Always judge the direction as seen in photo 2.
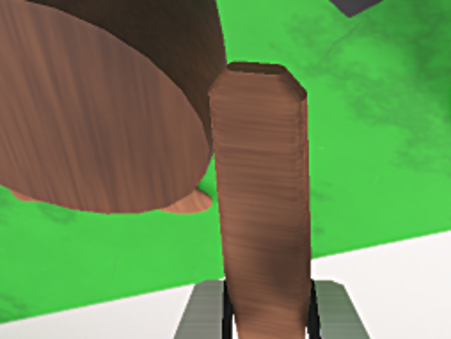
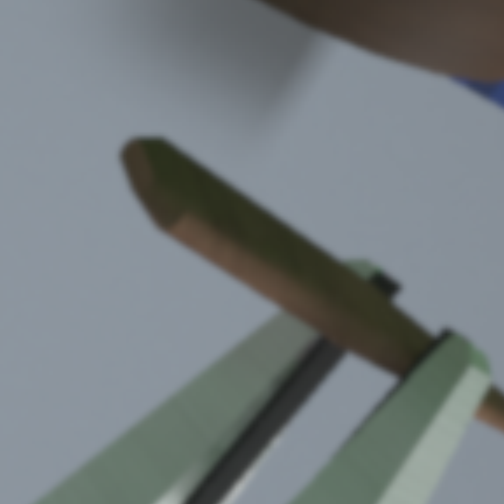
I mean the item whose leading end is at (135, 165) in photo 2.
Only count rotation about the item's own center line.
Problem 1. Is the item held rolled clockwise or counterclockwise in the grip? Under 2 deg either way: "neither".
Clockwise
